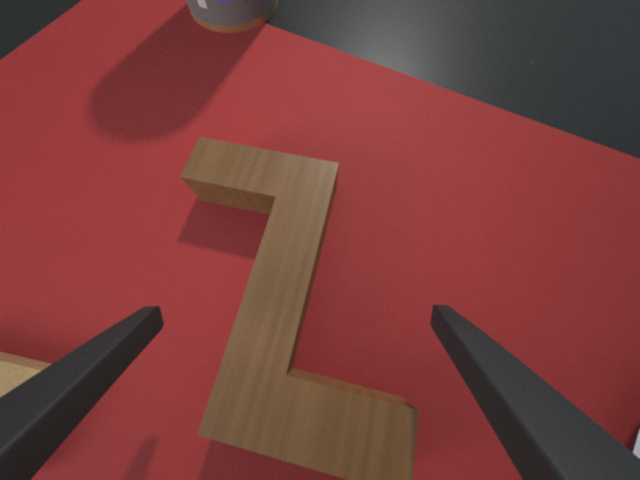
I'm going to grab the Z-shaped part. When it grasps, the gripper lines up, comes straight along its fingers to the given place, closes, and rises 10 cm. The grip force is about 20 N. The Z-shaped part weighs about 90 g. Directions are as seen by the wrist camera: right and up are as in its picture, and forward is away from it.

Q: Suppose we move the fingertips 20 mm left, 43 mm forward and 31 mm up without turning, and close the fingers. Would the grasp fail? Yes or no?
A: No

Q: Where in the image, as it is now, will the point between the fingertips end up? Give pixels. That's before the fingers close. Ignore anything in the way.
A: (265, 232)

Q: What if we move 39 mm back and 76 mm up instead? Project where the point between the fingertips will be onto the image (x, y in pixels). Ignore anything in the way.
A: (279, 12)

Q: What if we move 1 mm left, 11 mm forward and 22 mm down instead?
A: (295, 361)

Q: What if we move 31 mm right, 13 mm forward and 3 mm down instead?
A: (375, 314)

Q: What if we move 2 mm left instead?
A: (291, 314)
